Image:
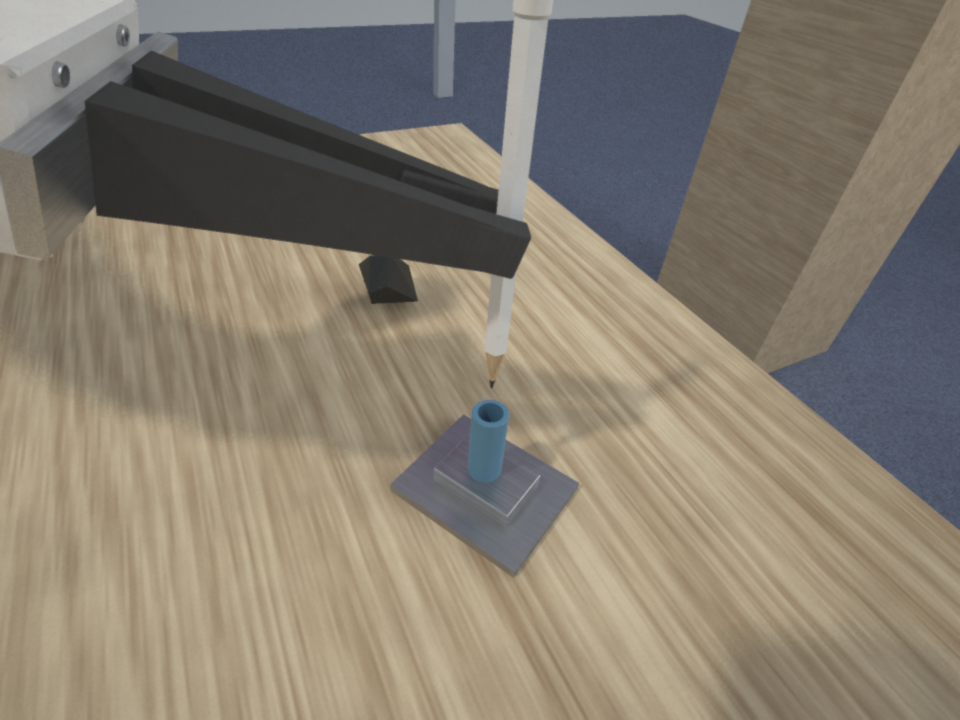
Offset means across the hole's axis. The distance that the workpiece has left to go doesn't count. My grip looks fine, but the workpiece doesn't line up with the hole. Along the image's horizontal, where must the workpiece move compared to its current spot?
To the right of it.
